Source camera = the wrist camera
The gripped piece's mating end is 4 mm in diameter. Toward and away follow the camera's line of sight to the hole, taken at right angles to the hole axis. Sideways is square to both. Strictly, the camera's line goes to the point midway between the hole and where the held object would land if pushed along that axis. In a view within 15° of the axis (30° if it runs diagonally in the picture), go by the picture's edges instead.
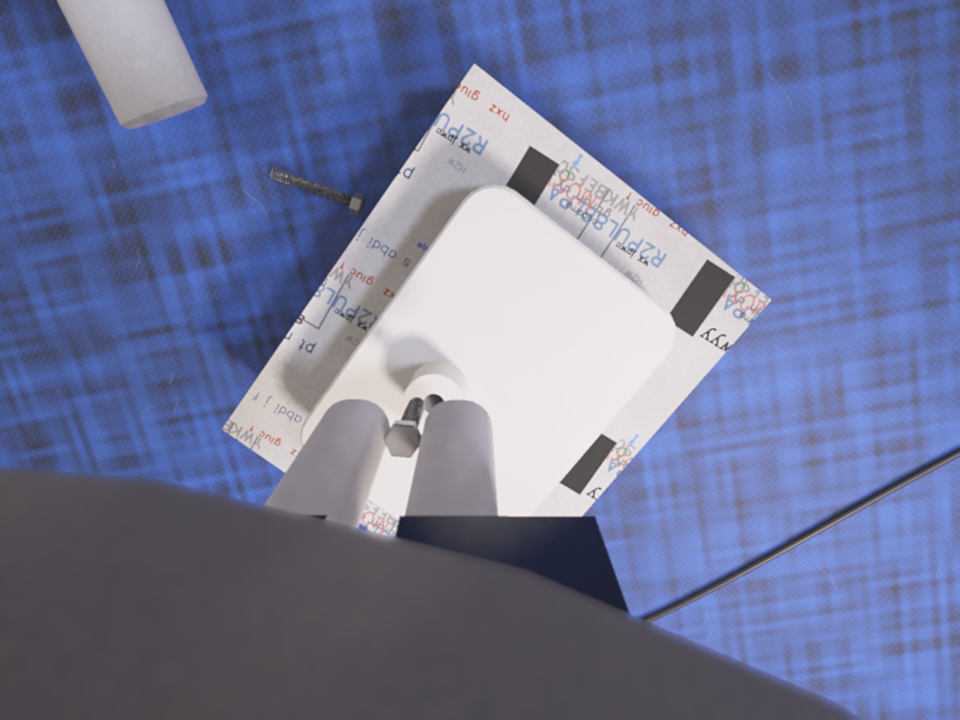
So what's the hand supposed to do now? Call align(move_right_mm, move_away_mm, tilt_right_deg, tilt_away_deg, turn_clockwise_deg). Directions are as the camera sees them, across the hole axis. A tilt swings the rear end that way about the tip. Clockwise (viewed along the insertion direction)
align(3.6, 0.8, -1, 6, 0)
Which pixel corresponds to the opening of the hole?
[433, 404]
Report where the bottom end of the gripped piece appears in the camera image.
[416, 405]
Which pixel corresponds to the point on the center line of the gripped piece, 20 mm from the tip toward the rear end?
[408, 426]
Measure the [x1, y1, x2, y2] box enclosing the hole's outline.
[422, 393, 444, 414]
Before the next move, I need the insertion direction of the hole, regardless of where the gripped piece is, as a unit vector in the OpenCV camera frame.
[0.05, -0.25, 0.97]
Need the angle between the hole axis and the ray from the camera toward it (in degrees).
19
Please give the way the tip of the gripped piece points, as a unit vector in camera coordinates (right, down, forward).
[0.00, -0.15, 0.99]
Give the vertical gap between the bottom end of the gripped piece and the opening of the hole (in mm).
7.2
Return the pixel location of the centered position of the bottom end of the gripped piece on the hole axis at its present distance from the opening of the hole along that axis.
[430, 414]
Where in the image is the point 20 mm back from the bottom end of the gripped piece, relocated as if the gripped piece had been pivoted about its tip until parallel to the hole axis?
[403, 436]
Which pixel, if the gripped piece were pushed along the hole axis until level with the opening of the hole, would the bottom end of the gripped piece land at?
[420, 395]
